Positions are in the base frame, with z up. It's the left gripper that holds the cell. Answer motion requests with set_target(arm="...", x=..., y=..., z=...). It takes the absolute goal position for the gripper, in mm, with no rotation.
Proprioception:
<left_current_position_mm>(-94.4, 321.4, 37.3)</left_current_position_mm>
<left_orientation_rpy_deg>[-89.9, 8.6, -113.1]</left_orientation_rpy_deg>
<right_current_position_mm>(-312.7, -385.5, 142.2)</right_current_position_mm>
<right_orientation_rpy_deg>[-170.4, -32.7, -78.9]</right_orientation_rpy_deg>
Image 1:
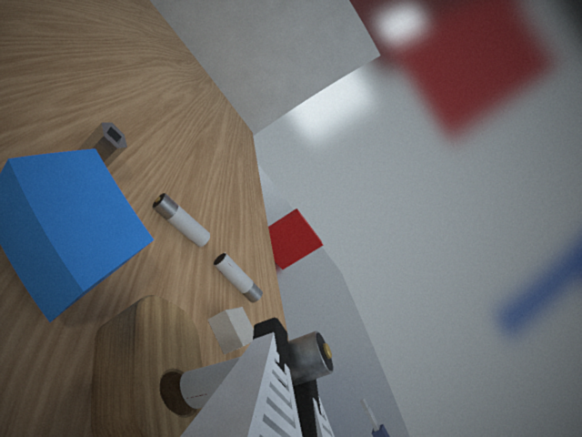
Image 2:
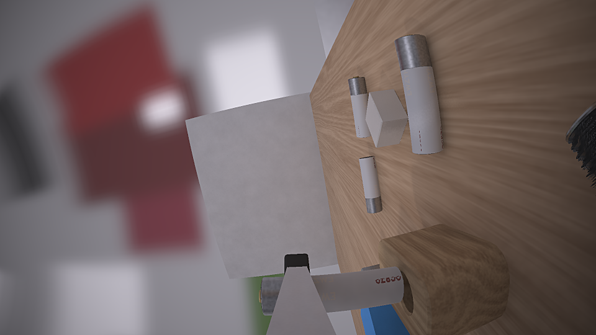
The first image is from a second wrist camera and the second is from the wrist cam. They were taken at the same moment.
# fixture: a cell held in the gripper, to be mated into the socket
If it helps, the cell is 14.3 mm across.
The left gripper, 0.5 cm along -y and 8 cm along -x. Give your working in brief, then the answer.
Now at (-94.4, 321.4, 37.3)
Move by (-80.0, -5.0, 0.0)
x: -94.4 - 80.0 = -174.4
y: 321.4 - 5.0 = 316.4
z: 37.3 + 0.0 = 37.3
Final answer: set_target(arm="left", x=-174.4, y=316.4, z=37.3)
